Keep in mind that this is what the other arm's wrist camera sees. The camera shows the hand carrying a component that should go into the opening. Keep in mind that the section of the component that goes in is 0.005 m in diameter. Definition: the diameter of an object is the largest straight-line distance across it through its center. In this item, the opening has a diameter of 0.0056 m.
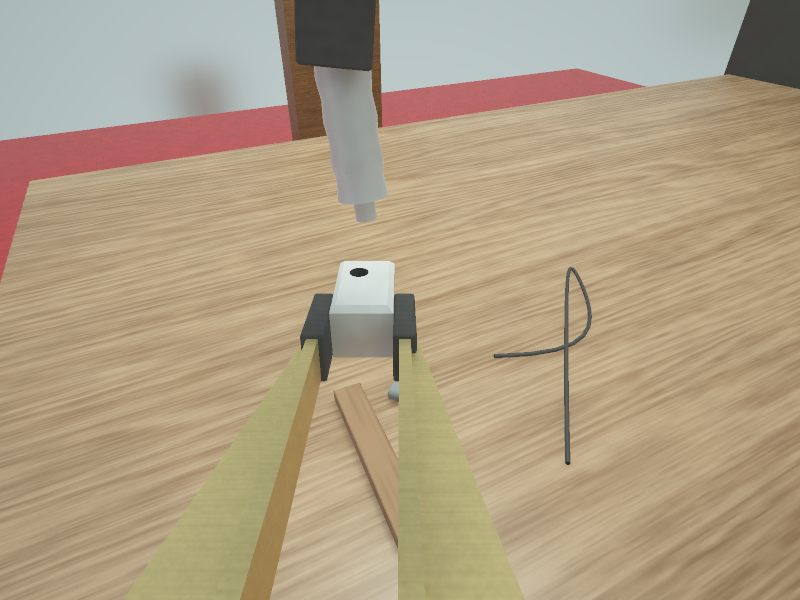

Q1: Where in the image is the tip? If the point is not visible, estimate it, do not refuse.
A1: (366, 219)

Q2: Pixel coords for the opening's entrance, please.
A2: (359, 272)

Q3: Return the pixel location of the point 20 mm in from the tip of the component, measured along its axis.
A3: (352, 130)

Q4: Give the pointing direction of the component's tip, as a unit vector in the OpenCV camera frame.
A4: [0.12, 0.88, 0.46]

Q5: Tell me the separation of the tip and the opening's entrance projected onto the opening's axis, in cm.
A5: 2.45 cm

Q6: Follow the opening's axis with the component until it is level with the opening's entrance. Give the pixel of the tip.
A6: (370, 307)

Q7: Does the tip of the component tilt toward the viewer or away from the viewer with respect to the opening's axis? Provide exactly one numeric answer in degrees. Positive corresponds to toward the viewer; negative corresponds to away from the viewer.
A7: 4

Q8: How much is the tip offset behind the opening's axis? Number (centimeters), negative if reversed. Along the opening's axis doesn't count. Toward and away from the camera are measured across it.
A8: -1.97

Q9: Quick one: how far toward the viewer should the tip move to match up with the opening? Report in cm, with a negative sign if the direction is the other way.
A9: -1.97

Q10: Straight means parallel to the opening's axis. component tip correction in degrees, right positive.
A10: -7

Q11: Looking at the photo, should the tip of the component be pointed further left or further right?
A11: It should be pointed further left.

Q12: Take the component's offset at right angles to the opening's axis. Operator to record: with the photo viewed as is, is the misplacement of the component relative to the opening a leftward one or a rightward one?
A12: Rightward

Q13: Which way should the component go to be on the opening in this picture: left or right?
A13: left
